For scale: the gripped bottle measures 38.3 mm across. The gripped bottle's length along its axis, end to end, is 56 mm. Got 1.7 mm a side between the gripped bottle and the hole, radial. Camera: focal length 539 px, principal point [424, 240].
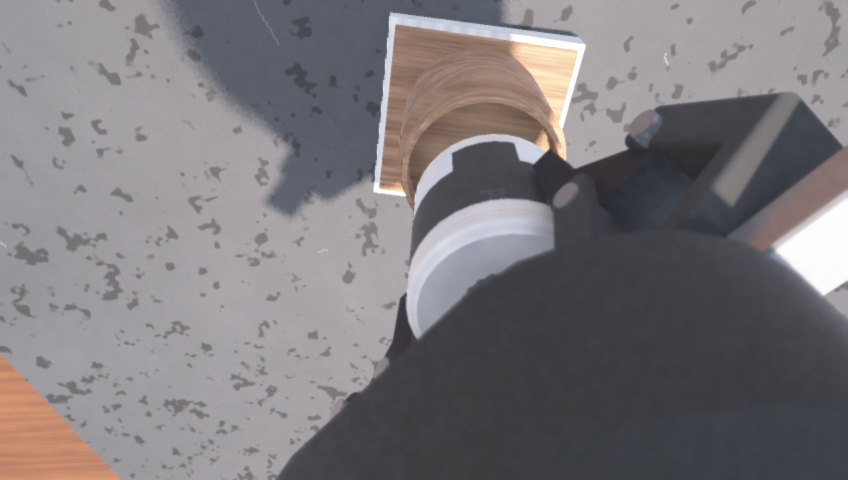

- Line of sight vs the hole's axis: 25°
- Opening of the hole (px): [483, 177]
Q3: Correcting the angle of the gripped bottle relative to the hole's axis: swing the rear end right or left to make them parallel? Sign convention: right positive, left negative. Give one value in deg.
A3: 0
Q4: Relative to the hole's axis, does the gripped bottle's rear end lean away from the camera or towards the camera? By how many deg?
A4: 0°
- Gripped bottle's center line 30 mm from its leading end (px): [501, 270]
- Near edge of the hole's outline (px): [470, 104]
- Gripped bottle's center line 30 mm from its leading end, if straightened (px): [501, 270]
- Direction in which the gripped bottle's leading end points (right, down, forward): [0.02, -0.52, 0.85]
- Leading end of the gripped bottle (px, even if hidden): [489, 203]
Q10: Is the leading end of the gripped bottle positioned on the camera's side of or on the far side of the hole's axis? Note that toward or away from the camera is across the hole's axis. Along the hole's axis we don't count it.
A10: Far side
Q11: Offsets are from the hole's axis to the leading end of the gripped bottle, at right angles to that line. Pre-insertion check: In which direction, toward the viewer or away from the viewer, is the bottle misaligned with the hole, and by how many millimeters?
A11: Away from the viewer, 2 mm
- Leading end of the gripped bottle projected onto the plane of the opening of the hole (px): [486, 182]
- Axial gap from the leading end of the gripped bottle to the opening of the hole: 12 mm
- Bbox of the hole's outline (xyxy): [407, 102, 559, 242]
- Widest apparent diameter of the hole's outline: 154 px
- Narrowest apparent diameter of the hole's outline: 138 px
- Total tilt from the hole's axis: 0°
